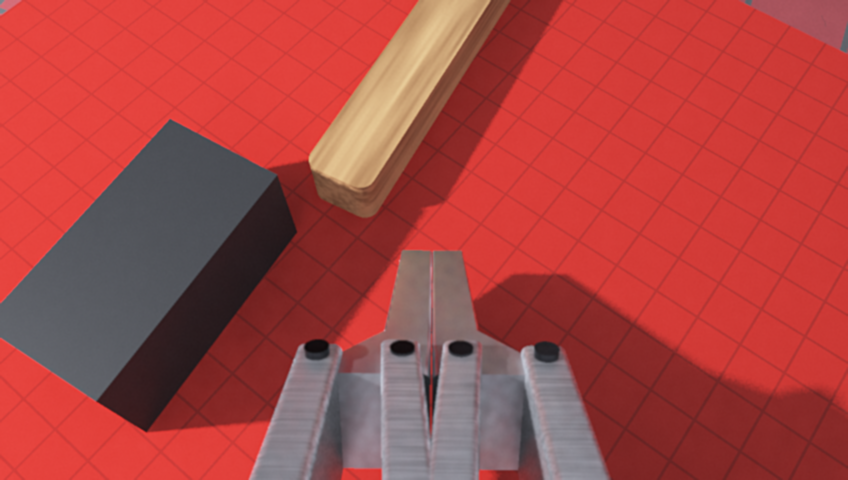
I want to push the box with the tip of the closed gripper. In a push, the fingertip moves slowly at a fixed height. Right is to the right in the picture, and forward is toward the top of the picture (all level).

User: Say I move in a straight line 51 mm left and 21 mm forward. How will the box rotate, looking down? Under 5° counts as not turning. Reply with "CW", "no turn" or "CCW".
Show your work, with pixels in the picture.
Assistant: The push goes from (431, 290) to (230, 215).
In the picture, it goes mostly left.
The center of mass is at (158, 272).
The push's line passes above the center of mass.
Pushing left, above the center of mass, turns it counterclockwise.
Answer: CCW

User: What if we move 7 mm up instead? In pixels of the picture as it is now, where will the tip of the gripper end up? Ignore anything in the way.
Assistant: (432, 278)

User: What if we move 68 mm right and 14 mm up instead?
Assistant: (738, 264)
